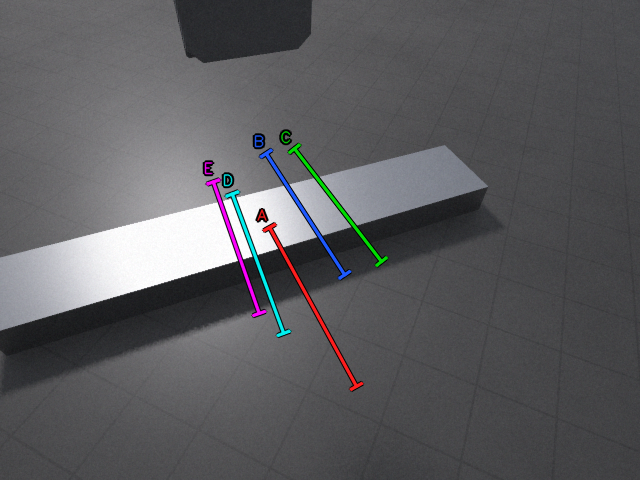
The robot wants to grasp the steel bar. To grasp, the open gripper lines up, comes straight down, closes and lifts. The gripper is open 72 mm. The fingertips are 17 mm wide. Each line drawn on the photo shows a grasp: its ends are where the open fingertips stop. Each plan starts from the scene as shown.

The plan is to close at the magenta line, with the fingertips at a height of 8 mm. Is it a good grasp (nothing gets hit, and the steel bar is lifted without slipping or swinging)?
Yes.

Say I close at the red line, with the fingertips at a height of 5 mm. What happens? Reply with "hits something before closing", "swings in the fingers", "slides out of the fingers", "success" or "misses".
hits something before closing

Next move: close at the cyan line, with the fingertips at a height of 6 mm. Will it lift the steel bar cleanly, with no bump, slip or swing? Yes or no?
Yes
